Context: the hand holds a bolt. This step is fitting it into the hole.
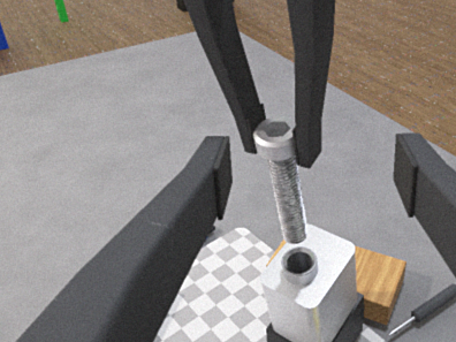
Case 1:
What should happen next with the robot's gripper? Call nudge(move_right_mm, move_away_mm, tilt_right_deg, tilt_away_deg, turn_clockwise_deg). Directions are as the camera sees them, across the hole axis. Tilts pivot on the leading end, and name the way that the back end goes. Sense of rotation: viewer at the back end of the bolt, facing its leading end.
nudge(-0.4, 0.2, 0, 0, 0)

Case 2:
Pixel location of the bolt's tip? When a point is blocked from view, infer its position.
[295, 234]

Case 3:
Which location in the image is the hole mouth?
[299, 260]

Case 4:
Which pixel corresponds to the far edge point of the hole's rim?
[297, 250]

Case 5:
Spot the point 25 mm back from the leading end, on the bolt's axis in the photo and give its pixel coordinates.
[290, 207]

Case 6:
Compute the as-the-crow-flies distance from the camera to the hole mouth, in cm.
33.6 cm

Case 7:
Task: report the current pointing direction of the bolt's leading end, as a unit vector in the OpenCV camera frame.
[0.11, 0.76, 0.64]

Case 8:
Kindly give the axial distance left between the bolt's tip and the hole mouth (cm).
2.64

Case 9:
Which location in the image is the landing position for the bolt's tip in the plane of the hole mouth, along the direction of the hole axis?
[299, 260]
